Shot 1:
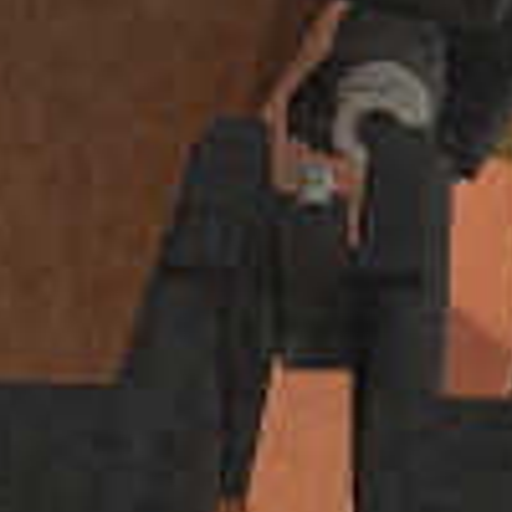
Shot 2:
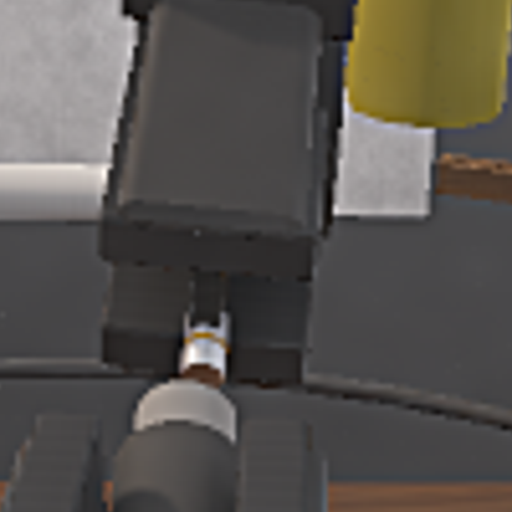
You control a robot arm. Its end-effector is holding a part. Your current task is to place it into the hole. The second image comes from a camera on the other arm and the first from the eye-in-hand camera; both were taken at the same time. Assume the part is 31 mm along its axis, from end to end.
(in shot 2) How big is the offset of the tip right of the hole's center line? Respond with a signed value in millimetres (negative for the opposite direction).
1.3
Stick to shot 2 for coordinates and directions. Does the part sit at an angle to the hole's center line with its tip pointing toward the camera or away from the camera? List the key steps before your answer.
Tip at [202, 377]
10 mm back along its center line: [208, 312]
If it were straight, that would be at [207, 320]
The difference has a component of 8.6 px toward the camera
At about 6.8 px/mm, that's 8.6 / 6.8 = 1.3 mm
Its tail end leans asin(1.3 / 10) = 7° that way, so its tip points away from the camera
Answer: Away
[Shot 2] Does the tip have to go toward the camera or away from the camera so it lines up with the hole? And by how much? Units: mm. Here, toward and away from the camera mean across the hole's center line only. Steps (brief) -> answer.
Shot 2: tip at [202, 377], hole at [186, 416]
Shot 1: tip at [308, 181], hole at [378, 130]
Let g be the gap along the axis, d the offset away from shot 2's camera, and s the offset to the right in shot 2
s ≈ 1.3 mm
In shot 2 it looks 4.6 mm out along the axis: 0.67 g - 0.74 d = 4.6
In shot 1 it looks -6.5 mm across the axis (right is positive): -0.99 d - 0.14 s = -6.5
Solving: g = 13.9 mm, d = 6.4 mm
Answer: Toward, 6.4 mm
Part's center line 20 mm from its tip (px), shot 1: [315, 287]
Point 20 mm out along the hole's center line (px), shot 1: [366, 223]
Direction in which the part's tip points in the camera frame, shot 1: [-0.12, -0.56, 0.82]
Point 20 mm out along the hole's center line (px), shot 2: [198, 297]
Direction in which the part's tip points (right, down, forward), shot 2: [-0.02, 0.83, -0.56]
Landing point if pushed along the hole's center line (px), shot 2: [195, 462]
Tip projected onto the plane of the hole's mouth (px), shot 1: [320, 119]
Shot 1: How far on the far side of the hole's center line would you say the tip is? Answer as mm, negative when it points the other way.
-0.1
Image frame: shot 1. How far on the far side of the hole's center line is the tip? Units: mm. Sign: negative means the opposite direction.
-0.1
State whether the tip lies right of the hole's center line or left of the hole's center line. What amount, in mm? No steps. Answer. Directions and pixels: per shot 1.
Left, 6.5 mm
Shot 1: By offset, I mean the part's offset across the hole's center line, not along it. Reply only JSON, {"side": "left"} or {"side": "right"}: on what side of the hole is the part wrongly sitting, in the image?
{"side": "left"}
